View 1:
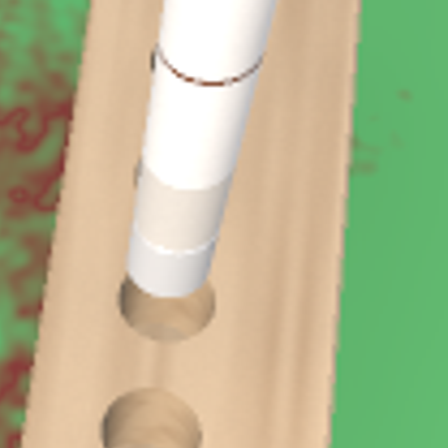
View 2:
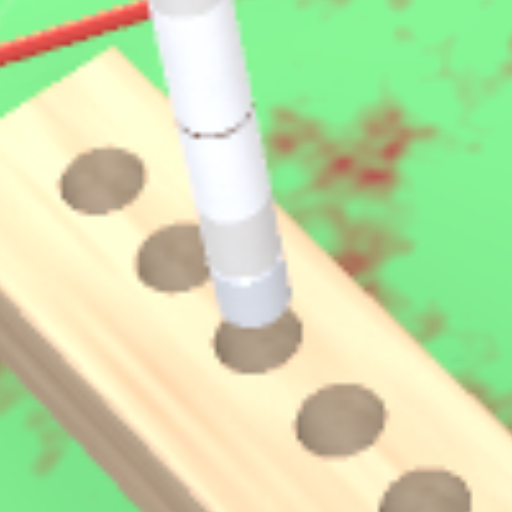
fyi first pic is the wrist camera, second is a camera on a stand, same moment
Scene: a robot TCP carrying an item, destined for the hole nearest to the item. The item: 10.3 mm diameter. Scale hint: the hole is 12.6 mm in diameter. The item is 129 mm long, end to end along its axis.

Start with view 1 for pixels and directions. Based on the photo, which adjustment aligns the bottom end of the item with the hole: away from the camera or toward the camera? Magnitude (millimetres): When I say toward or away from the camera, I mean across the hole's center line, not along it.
0 mm
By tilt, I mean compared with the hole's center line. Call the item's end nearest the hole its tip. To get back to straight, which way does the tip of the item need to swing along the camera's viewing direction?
Away from the camera
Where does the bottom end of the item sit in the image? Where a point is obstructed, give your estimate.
(167, 266)
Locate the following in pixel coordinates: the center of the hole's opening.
(166, 299)
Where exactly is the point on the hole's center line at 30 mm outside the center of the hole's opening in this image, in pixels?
(186, 190)
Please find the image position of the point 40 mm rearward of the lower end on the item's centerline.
(204, 80)
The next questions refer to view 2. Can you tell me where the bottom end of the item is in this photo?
(255, 300)
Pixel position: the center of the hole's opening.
(258, 337)
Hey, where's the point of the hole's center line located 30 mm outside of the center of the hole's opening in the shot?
(227, 208)
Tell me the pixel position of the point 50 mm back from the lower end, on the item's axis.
(209, 88)
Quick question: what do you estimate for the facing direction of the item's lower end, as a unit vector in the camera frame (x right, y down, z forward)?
[-0.03, 0.67, 0.74]
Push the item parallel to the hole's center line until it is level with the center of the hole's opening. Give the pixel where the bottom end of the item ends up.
(264, 337)
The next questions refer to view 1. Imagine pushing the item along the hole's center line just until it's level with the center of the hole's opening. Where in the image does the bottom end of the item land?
(162, 295)
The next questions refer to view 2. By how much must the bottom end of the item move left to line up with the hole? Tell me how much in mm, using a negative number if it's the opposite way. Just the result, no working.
1
